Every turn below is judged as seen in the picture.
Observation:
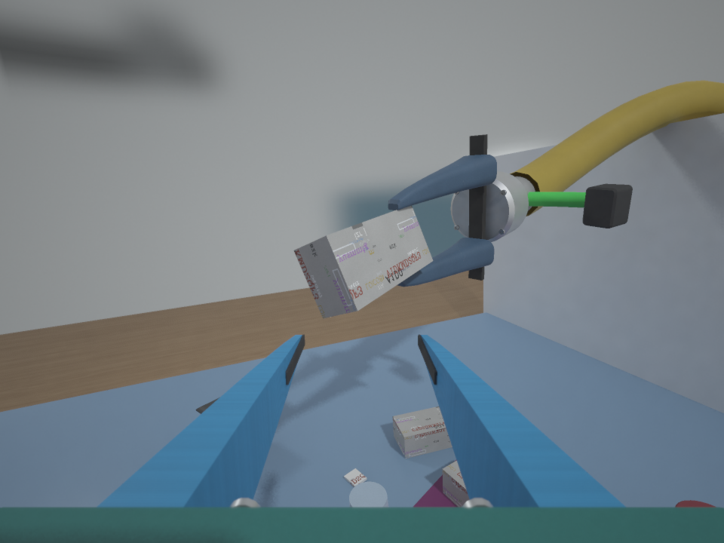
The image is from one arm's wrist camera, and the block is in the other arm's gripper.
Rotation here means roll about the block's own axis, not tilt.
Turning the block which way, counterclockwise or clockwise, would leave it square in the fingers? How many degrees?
Clockwise, 21°
